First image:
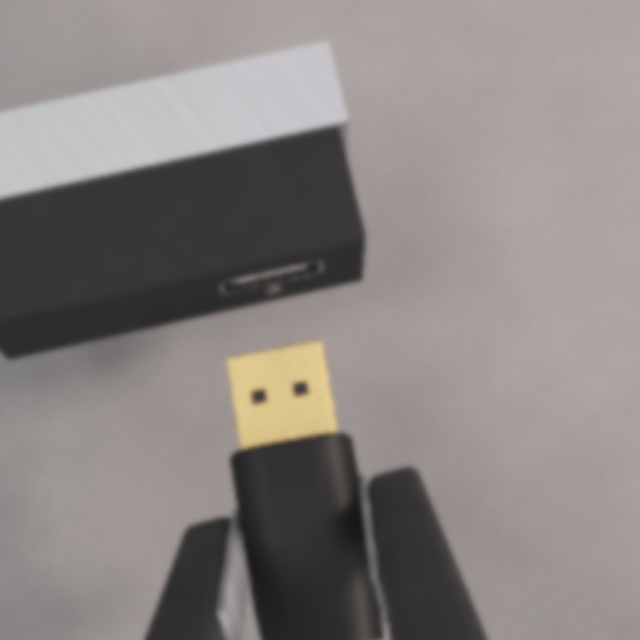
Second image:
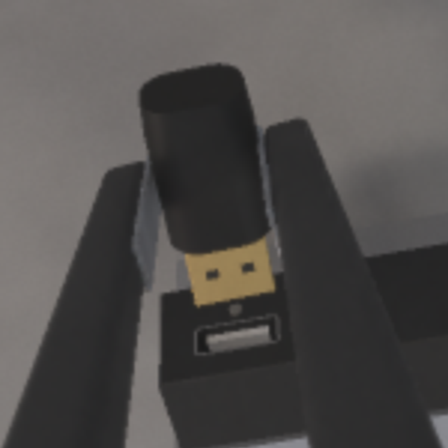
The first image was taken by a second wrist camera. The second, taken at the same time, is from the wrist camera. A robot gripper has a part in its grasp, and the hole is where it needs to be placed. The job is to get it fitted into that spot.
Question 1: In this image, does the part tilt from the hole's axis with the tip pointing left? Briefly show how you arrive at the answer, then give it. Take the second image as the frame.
Tip at [234, 289]
30 mm back along its center line: [200, 131]
If it were straight, that would be at [188, 135]
The difference has a component of 12.5 px right
At about 7.22 px/mm, that's 12.5 / 7.22 = 1.7 mm
Its rear end leans asin(1.7 / 30) = 3° that way, so its tip points left
Answer: yes
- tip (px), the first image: [274, 351]
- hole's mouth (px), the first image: [271, 277]
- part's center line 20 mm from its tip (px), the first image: [300, 508]
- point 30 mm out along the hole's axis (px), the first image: [324, 506]
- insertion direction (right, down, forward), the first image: [-0.22, -0.95, 0.23]
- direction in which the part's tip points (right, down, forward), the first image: [-0.17, -0.96, 0.22]
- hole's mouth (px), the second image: [236, 335]
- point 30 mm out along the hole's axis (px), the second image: [192, 189]
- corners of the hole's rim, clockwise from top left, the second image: [197, 330], [275, 316], [277, 340], [197, 354]
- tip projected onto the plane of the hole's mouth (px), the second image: [247, 333]
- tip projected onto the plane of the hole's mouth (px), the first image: [258, 280]
